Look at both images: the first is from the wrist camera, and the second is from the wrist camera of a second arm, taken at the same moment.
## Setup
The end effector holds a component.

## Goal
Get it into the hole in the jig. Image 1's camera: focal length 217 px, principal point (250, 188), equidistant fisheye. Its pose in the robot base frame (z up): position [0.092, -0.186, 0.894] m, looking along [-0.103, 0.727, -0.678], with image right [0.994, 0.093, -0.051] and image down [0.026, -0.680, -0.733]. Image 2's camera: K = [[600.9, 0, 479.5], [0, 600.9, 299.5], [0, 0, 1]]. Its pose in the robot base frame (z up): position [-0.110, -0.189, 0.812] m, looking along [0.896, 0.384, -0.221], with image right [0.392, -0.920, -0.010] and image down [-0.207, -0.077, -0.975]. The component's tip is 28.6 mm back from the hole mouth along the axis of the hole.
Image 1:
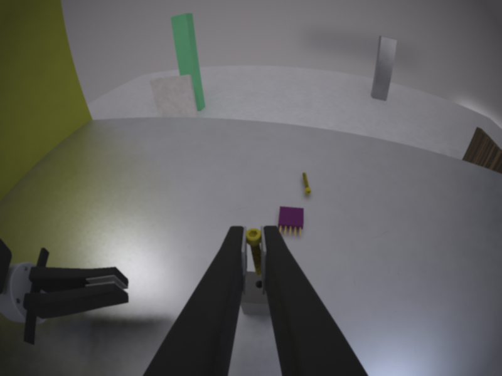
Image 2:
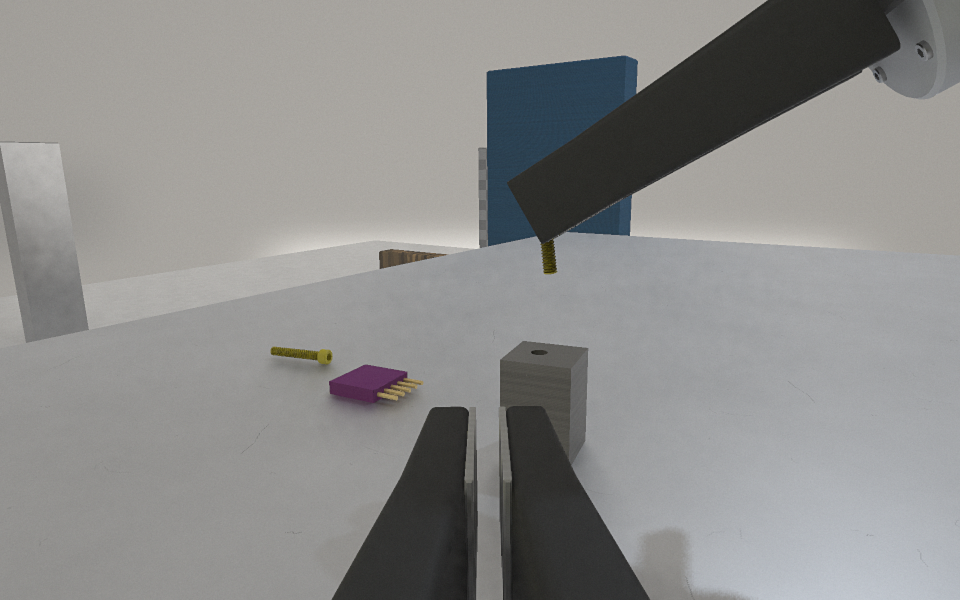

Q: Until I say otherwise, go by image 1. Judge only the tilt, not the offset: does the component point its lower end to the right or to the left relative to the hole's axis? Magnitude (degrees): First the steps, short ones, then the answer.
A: Lower end at (259, 272)
30 mm back along its center line: (254, 240)
If it were straight, that would be at (258, 245)
The difference has a component of 4.2 px to the left
At about 2.07 px/mm, that's 4.2 / 2.07 = 2.0 mm
Its rear end leans asin(2.0 / 30) = 4° that way, so its lower end points to the right
Answer: 4° right

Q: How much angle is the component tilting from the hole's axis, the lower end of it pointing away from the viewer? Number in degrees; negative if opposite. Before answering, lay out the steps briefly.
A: Lower end at (259, 272)
30 mm back along its center line: (254, 240)
If it were straight, that would be at (258, 245)
The difference has a component of 5.4 px away from the viewer
At about 1.72 px/mm, that's 5.4 / 1.72 = 3.1 mm
Its rear end leans asin(3.1 / 30) = 6° that way, so its lower end points toward the viewer
Answer: -6

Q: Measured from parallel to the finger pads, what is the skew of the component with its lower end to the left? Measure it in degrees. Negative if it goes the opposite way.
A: -6

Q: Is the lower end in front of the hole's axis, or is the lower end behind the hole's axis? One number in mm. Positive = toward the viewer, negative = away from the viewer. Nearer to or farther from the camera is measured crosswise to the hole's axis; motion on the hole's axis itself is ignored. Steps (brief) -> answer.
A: Image 1: lower end at (259, 272), hole at (259, 284)
Image 2: lower end at (550, 272), hole at (539, 352)
Let g be the gap along the axis, d the offset away from image 1's camera, and s the offset to the right in image 1
s ≈ 0.4 mm
In image 1 it looks 7.4 mm out along the axis: 0.37 g + 0.93 d = 7.4
In image 2 it looks 27.2 mm out along the axis: 0.95 g + 0.06 d + 0.3 s = 27.2
Solving: g = 28.7 mm, d = -3.5 mm
Answer: 3.5
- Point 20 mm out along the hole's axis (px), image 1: (259, 272)
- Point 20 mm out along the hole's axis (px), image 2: (540, 297)
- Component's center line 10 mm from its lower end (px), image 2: (547, 244)
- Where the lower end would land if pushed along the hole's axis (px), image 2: (549, 352)
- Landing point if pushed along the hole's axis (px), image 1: (260, 288)

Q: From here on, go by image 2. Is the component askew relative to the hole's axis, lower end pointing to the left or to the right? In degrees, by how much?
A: 7° right

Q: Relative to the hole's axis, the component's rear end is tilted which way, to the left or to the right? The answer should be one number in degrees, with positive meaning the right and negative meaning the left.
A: -7
